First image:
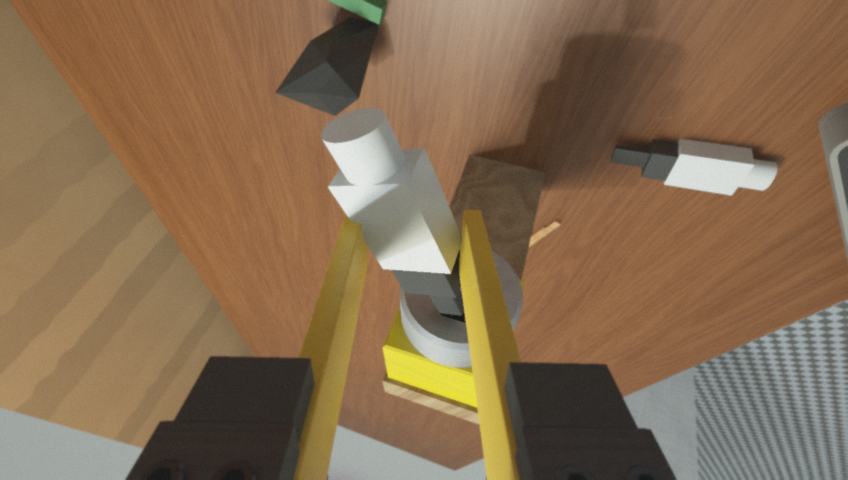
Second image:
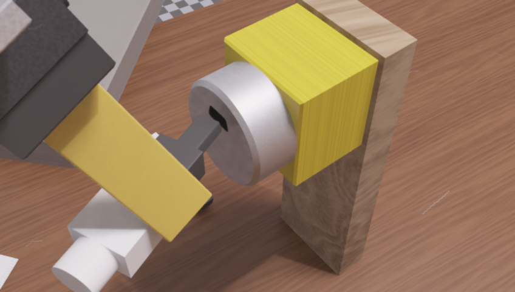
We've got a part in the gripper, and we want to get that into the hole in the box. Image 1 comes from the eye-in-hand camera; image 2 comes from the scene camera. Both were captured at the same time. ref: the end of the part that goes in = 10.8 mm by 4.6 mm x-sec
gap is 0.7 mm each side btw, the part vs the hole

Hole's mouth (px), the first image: (455, 311)
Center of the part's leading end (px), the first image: (452, 308)
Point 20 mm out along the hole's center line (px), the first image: (460, 284)
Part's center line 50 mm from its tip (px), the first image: (398, 209)
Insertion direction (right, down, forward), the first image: [-0.01, 0.57, 0.82]
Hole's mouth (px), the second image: (218, 118)
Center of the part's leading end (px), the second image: (209, 122)
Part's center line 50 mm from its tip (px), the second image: (128, 218)
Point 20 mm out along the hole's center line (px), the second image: (174, 141)
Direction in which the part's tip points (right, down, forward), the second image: [0.49, -0.65, 0.58]
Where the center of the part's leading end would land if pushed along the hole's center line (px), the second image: (219, 116)
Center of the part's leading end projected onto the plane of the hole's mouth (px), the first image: (451, 314)
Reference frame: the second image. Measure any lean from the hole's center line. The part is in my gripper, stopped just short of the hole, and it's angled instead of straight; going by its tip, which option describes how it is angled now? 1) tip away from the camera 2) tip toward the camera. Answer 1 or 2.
1
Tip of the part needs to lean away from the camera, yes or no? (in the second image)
No
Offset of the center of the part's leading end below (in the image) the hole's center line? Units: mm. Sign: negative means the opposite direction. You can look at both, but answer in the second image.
-0.1
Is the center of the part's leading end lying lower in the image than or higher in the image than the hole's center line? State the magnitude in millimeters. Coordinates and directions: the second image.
Higher, 0.1 mm
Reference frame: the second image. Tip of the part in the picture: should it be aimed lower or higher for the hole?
lower
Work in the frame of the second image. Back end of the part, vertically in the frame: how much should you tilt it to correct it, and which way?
17°, up
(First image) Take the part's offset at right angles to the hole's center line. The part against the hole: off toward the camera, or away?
toward the camera
